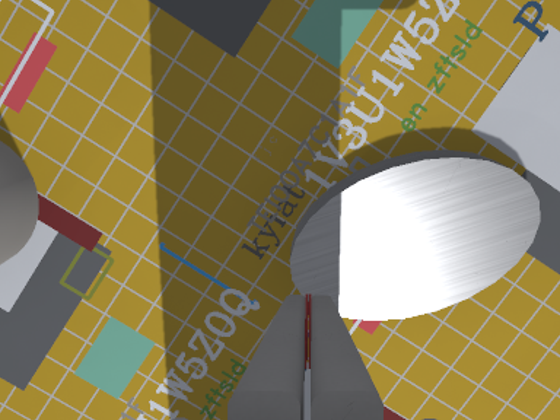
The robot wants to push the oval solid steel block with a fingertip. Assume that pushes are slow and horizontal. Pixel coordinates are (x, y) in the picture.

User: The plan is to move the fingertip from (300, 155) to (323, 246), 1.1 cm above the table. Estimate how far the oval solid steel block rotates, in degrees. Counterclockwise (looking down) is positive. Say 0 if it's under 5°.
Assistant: 22
